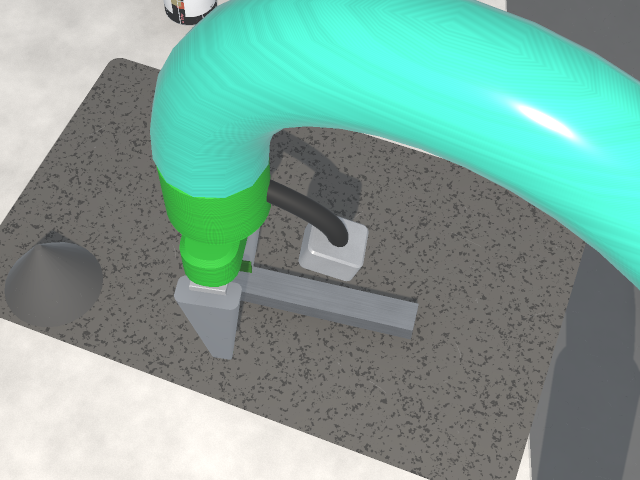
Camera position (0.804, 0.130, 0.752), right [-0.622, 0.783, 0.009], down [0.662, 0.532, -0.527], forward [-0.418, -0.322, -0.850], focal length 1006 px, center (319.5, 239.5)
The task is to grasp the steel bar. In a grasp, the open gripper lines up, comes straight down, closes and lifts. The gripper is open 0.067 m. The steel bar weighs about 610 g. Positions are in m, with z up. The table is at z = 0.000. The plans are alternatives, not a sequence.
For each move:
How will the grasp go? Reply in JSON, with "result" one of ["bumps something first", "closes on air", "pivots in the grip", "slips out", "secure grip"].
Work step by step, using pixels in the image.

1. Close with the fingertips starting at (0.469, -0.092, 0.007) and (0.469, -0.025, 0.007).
Open fingertips: (353, 303) and (418, 348)
Their height above the table: 0.007 m
Way in: a finger hits the steel bar at (358, 291).
Answer: {"result": "bumps something first"}

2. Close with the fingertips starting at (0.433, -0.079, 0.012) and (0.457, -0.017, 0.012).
Open fingertips: (390, 279) and (435, 341)
Their height above the table: 0.012 m
Way in: clear.
The fingers overlap it by 0.005 m from their tips.
They meet a corner or a slope.
That's too steep for friction to hold.
Answer: {"result": "slips out"}

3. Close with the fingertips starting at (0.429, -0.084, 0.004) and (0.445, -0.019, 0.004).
Open fingertips: (389, 277) and (440, 334)
Their height above the table: 0.004 m
Way in: clear.
The fingers overlap it by 0.013 m from their tips.
They meet a corner or a slope.
That's too steep for friction to hold.
Answer: {"result": "slips out"}

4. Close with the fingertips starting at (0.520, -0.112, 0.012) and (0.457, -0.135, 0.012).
Open fingertips: (295, 329) and (321, 262)
Their height above the table: 0.012 m
Way in: clear.
The fingers overlap it by 0.004 m from their tips.
Width at the pads: 0.026 m
Once gripped, the pads press on it head-on.
Weight: about 610 g
Center of mass: (306, 297), 0.002 m horizontally from the middle of where it's gripped
The pads can hold that.
Answer: {"result": "secure grip"}

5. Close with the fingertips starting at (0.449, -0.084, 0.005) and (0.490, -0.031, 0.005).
Open fingertips: (375, 293) and (396, 363)
Their height above the table: 0.005 m
Way in: clear.
The fingers overlap it by 0.011 m from their tips.
Width at the pads: 0.038 m
Once gripped, the pads press on it about 25° from head-on.
Weight: about 610 g
Center of mass: (306, 297), 0.066 m horizontally from the middle of where it's gripped
That's more twist than the pads can resist.
Answer: {"result": "pivots in the grip"}

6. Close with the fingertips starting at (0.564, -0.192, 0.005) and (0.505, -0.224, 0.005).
Open fingertips: (188, 316) and (207, 249)
Their height above the table: 0.005 m
Way in: clear.
The fingers overlap it by 0.012 m from their tips.
Width at the pads: 0.025 m
Once gripped, the pads press on it head-on.
Weight: about 610 g
Center of mass: (306, 297), 0.091 m horizontally from the middle of where it's gripped
That's more twist than the pads can resist.
Answer: {"result": "pivots in the grip"}

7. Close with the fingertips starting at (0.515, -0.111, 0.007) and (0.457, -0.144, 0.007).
Open fingertips: (300, 328) and (314, 260)
Their height above the table: 0.007 m
Way in: clear.
The fingers overlap it by 0.009 m from their tips.
Width at the pads: 0.026 m
Once gripped, the pads press on it head-on.
Weight: about 610 g
Center of mass: (306, 297), 0.001 m horizontally from the middle of where it's gripped
The pads can hold that.
Answer: {"result": "secure grip"}

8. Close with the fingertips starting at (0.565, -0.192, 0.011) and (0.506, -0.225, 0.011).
Open fingertips: (186, 313) and (204, 245)
Their height above the table: 0.011 m
Way in: clear.
The fingers overlap it by 0.006 m from their tips.
Width at the pads: 0.025 m
Once gripped, the pads press on it head-on.
Weight: about 610 g
Center of mass: (306, 297), 0.091 m horizontally from the middle of where it's gripped
That's more twist than the pads can resist.
Answer: {"result": "pivots in the grip"}
